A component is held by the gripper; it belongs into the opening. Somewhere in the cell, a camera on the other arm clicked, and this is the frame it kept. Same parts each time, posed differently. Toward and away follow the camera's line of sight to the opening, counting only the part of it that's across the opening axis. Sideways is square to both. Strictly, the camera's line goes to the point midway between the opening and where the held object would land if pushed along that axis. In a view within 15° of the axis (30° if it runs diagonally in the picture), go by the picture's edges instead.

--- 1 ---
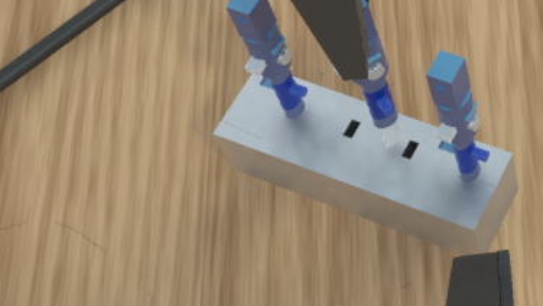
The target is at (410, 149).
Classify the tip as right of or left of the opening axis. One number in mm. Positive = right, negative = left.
-3

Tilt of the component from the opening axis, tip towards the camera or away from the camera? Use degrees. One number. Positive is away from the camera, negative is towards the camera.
0

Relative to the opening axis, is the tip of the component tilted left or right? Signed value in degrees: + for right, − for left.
0

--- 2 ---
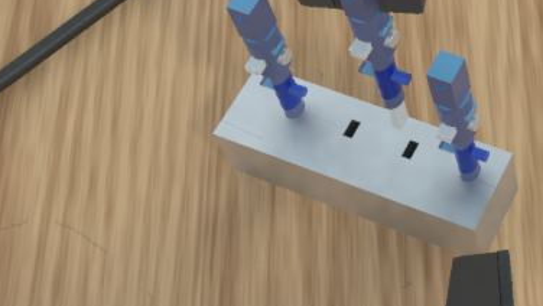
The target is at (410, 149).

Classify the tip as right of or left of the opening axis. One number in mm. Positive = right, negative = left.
0

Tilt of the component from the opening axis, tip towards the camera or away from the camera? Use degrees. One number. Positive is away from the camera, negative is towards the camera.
0

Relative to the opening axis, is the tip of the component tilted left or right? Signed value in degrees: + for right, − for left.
0

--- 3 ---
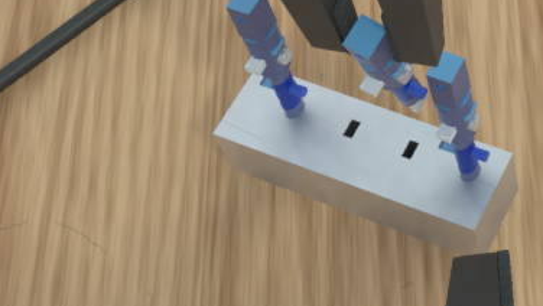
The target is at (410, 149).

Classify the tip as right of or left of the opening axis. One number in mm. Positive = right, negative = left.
5

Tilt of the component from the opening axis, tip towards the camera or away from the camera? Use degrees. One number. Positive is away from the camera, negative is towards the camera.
18

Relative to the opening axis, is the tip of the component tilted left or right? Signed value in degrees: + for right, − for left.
7

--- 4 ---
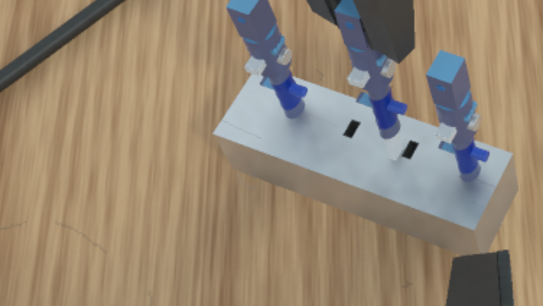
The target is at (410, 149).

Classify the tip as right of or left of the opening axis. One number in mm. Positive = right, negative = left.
-3

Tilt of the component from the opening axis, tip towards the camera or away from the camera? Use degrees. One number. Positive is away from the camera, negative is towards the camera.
-3

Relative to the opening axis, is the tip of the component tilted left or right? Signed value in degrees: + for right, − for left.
-2

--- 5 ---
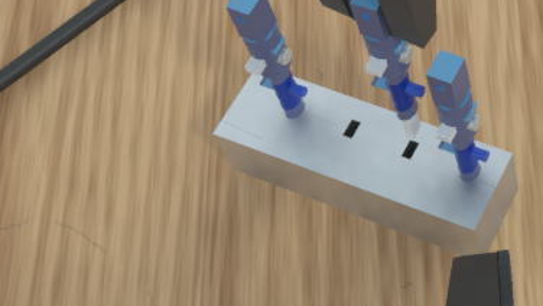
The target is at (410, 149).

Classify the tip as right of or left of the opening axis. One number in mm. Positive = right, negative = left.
2

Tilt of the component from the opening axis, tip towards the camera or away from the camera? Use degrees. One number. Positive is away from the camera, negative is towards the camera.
2

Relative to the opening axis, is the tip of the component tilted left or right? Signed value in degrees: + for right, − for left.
0

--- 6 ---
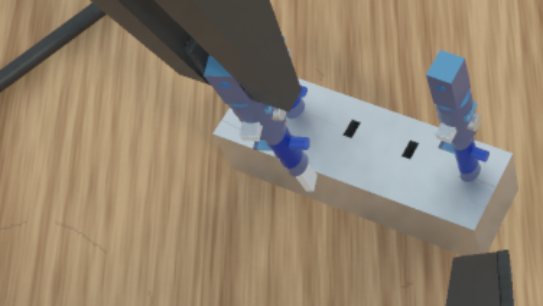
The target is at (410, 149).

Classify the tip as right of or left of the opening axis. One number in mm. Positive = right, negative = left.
-24

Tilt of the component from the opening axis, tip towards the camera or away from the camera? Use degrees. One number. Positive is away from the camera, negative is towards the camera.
2

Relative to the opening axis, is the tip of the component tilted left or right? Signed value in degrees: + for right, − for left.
5

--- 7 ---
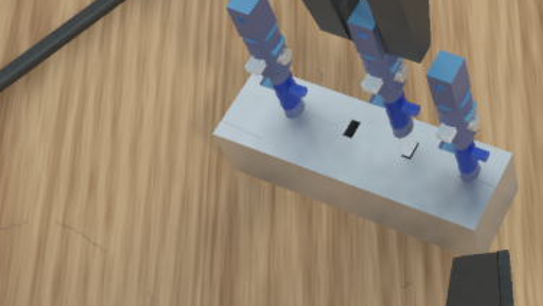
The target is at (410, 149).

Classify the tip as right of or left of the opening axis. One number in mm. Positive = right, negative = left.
0

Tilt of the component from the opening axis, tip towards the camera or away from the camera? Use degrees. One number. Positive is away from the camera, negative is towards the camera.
0

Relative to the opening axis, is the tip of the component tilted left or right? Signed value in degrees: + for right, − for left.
0

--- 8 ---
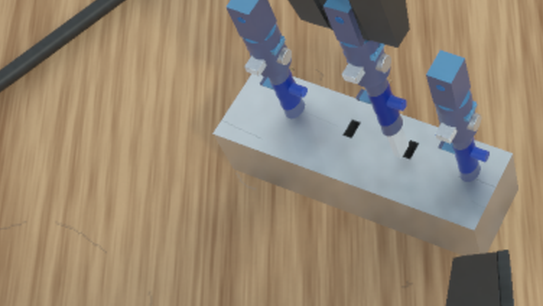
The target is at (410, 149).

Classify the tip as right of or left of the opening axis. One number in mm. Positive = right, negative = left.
-2

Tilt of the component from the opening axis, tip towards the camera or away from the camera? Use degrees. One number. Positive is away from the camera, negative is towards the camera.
-5

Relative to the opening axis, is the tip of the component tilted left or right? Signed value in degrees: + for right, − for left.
2
